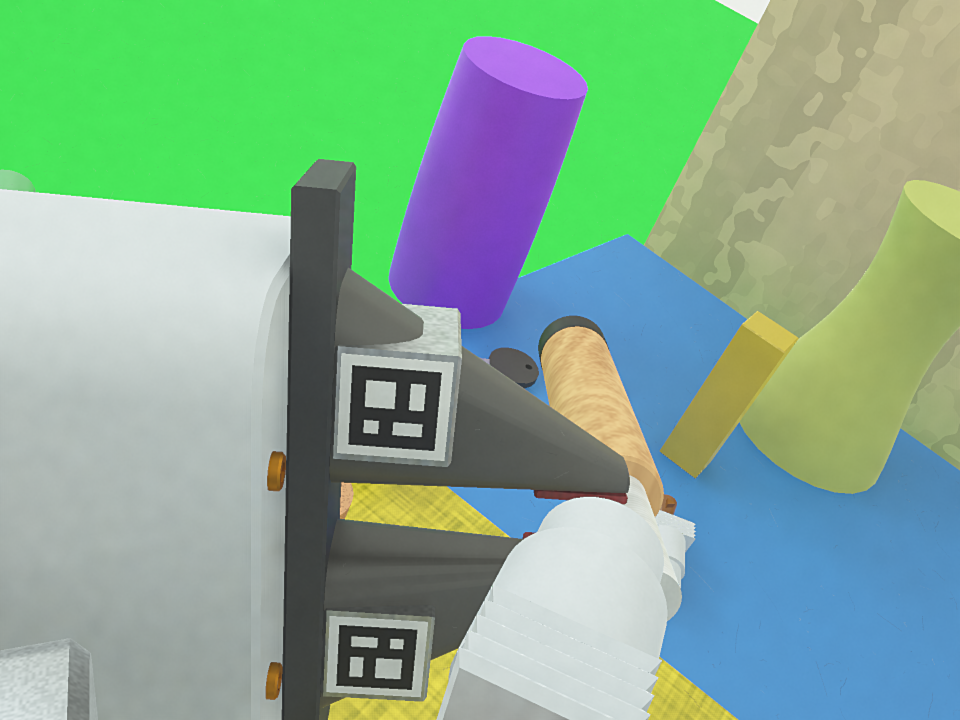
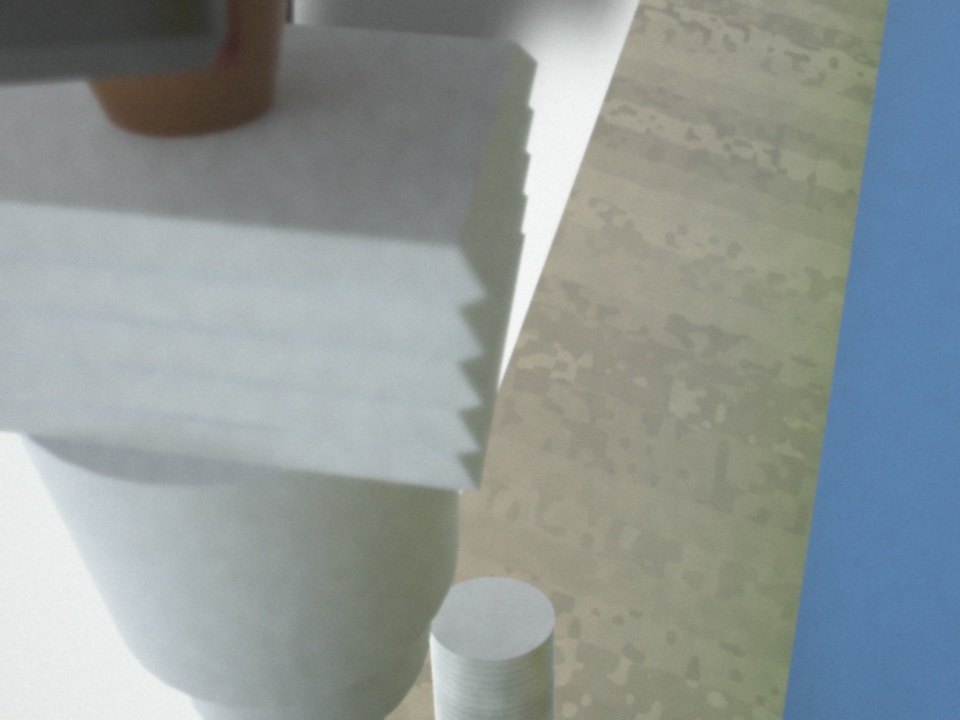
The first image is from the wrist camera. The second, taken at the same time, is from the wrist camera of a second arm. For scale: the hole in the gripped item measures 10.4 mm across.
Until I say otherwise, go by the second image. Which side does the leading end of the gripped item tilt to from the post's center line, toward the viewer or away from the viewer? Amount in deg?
Away, 20°
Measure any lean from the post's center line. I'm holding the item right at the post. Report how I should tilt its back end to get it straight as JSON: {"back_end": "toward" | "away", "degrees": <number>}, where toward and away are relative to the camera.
{"back_end": "away", "degrees": 20}
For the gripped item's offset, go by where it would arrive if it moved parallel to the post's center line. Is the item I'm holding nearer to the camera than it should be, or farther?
It's nearer than it should be.
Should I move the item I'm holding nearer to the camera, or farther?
I should move it farther.
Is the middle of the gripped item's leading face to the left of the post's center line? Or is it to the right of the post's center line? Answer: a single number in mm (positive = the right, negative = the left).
-13
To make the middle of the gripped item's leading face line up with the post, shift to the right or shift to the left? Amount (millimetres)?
Right, 13 mm
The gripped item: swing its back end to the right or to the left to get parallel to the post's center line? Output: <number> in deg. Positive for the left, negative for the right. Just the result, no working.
1
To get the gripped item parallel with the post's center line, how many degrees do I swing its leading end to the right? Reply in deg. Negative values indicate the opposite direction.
1
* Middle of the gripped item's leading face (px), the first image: (599, 551)
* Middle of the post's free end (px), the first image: (646, 599)
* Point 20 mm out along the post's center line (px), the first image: (678, 709)
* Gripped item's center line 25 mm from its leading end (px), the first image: (546, 694)
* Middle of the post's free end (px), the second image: (491, 615)
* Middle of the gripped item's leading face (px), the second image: (308, 631)
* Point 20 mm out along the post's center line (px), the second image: (483, 383)
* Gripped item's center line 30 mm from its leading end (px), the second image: (225, 250)
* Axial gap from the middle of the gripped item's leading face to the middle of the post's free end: 7 mm
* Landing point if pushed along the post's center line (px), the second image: (319, 712)
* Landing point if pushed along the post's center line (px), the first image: (592, 520)
